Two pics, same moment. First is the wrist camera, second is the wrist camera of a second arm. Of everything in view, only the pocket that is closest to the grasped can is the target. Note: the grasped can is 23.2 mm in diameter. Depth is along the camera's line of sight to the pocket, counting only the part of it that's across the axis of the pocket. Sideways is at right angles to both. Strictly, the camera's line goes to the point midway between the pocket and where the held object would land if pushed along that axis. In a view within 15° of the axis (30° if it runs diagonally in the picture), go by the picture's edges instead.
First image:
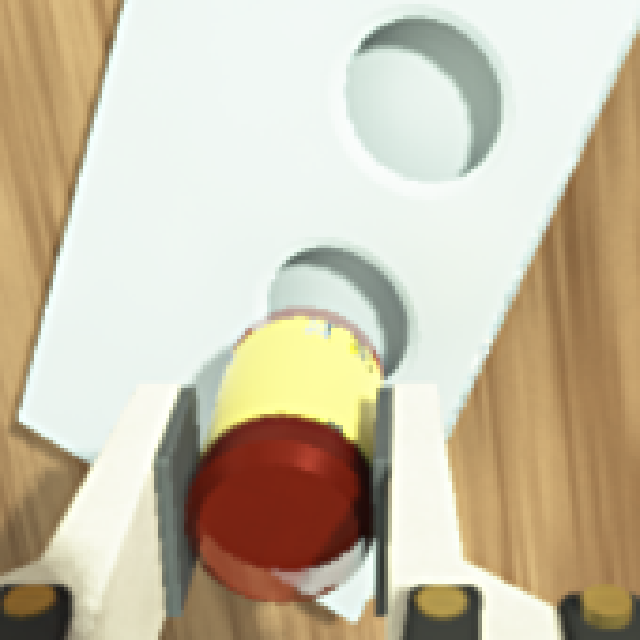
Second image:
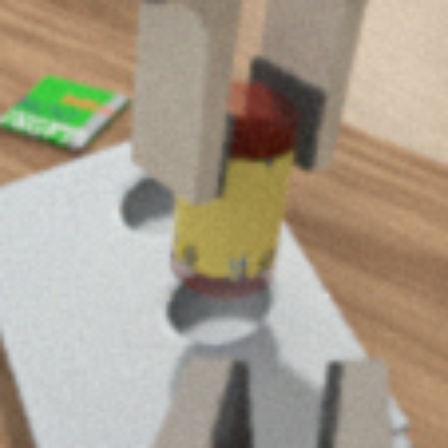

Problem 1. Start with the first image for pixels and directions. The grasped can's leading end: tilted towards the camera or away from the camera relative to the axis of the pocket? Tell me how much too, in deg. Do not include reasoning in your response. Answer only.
15 degrees away
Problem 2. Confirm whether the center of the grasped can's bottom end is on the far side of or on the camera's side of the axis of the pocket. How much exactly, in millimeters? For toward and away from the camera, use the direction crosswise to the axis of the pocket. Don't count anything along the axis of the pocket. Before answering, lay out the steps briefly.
The first image: leading end at (306, 370), pocket at (334, 322)
The second image: leading end at (220, 275), pocket at (218, 301)
Let g be the gap along the axis, d the offset away from the first image's camera, and s the offset downward in the first image
s ≈ 2.5 mm
In the first image it looks 8.1 mm out along the axis: 0.57 g + 0.82 d - 0.01 s = 8.1
In the second image it looks 5.4 mm out along the axis: 0.7 g - 0.7 d - 0.14 s = 5.4
Solving: g = 10.7 mm, d = 2.5 mm
Answer: 2.5 mm to the far side
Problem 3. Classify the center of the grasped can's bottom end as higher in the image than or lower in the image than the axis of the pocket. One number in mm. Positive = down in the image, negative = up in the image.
2.5
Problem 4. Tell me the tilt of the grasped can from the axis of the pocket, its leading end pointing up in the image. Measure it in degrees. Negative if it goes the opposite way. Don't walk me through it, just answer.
16
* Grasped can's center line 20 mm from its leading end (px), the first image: (294, 438)
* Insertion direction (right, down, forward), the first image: [0.36, -0.32, 0.87]
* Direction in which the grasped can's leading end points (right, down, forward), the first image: [0.00, -0.35, 0.94]
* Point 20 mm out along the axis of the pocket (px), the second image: (202, 238)
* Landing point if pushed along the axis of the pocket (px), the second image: (229, 308)
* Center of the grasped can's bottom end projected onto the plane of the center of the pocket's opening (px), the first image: (335, 342)
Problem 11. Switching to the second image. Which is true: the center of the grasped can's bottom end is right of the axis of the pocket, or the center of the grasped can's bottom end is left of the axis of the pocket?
Right
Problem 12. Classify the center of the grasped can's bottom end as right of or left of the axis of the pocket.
Right
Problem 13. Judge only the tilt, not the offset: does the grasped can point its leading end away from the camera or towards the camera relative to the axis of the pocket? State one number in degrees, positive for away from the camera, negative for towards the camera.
-11
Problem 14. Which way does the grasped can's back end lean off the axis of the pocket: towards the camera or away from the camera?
Away
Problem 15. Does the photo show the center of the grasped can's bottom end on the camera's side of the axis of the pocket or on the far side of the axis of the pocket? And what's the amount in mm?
2.9 mm to the camera's side
